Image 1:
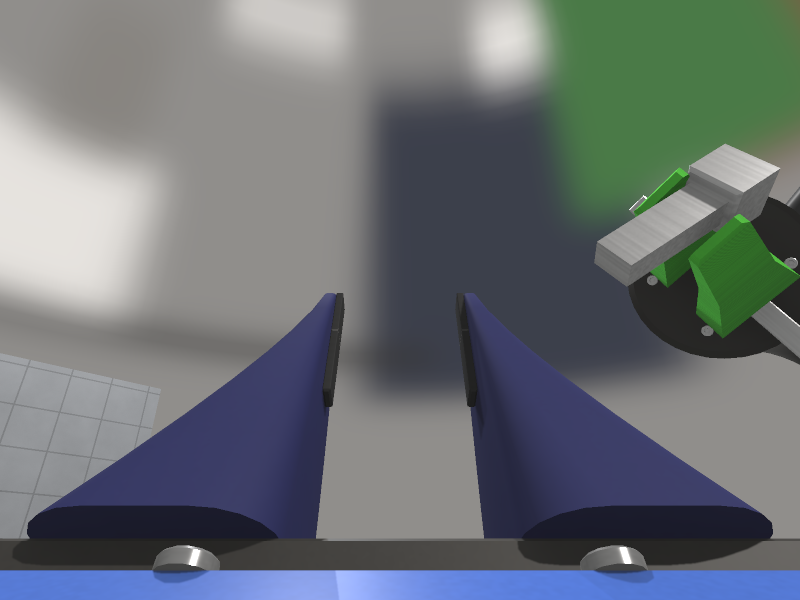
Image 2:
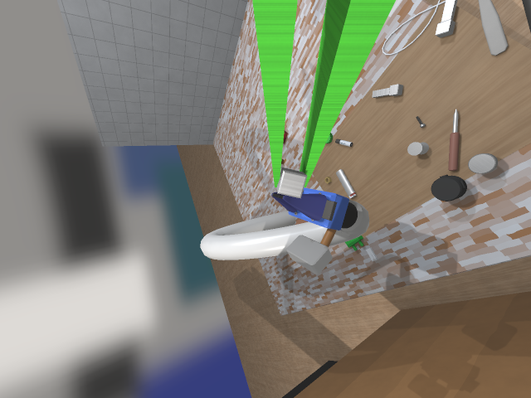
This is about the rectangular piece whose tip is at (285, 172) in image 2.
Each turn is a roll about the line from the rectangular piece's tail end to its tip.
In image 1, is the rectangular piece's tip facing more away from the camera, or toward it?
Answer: toward
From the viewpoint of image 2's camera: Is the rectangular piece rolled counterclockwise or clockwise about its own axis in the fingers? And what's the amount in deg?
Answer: 13° clockwise
